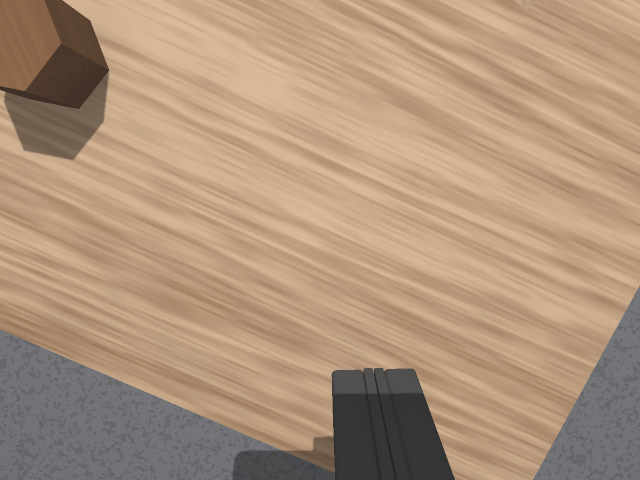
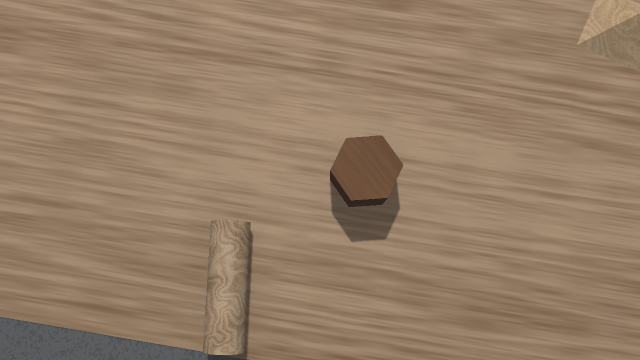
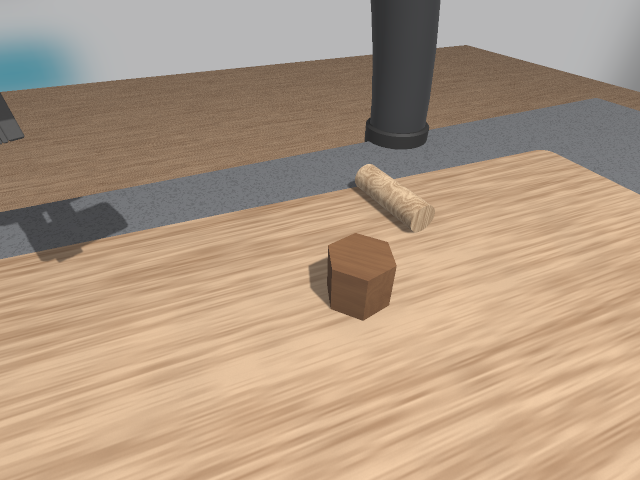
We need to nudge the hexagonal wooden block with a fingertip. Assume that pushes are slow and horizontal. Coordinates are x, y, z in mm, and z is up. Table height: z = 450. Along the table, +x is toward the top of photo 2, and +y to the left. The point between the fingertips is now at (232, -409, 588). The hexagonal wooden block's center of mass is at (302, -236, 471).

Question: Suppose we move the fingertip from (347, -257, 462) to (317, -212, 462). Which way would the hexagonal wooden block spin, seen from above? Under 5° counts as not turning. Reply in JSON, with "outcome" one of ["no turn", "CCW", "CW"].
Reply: {"outcome": "CCW"}
